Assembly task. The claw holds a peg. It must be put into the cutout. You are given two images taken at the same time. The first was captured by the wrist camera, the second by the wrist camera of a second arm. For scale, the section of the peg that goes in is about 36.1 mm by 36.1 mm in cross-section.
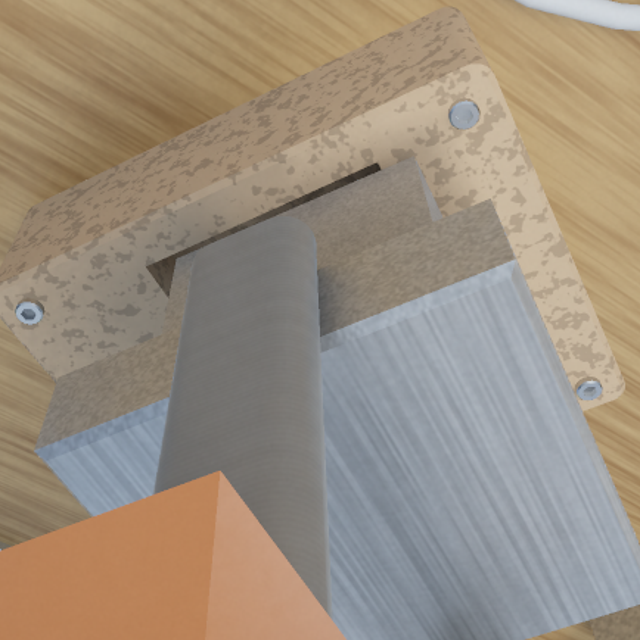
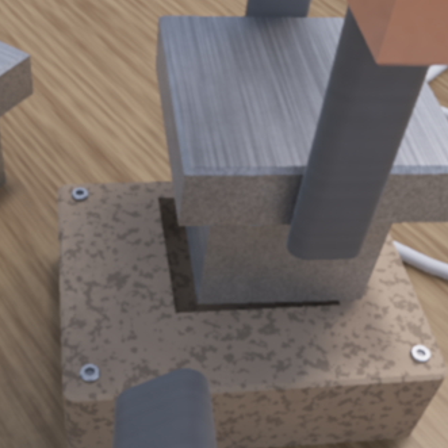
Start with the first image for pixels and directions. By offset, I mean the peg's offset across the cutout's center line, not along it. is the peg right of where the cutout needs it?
yes

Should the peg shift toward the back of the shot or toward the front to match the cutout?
Toward the back

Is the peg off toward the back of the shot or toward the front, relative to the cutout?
Toward the front
